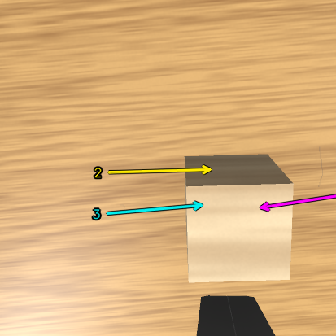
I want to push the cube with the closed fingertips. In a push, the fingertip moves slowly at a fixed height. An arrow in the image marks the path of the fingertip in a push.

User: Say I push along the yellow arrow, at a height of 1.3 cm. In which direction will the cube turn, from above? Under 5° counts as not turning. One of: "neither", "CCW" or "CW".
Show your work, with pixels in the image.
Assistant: The push goes from [109, 172] to [209, 169].
In the image, it goes mostly right.
The center of mass is at [231, 211].
The push's line passes above the center of mass.
Pushing right, above the center of mass, turns it clockwise.
Answer: CW
